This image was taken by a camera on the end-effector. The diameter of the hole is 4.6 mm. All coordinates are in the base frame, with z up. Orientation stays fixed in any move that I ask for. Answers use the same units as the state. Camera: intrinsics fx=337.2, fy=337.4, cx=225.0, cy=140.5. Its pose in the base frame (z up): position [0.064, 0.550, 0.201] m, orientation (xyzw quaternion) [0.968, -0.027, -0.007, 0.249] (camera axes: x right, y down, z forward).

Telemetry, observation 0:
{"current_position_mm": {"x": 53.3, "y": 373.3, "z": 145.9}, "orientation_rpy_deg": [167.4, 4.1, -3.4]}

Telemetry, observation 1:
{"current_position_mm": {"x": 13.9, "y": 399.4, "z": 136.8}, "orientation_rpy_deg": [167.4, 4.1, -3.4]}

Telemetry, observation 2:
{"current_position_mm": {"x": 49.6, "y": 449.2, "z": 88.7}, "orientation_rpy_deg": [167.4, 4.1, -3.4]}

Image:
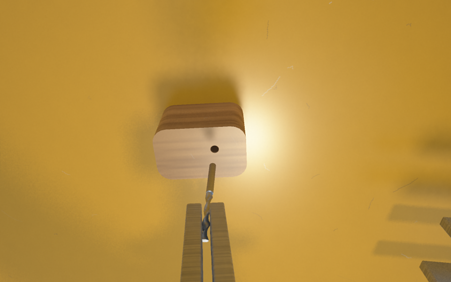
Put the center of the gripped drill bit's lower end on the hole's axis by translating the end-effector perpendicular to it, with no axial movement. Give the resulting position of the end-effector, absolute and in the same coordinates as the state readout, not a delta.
{"x": 50.2, "y": 449.8, "z": 88.7}
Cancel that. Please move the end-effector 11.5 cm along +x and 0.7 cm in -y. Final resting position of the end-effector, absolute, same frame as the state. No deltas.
{"x": 164.6, "y": 442.2, "z": 88.7}
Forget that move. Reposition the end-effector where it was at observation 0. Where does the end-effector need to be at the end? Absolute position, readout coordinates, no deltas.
{"x": 53.3, "y": 373.3, "z": 145.9}
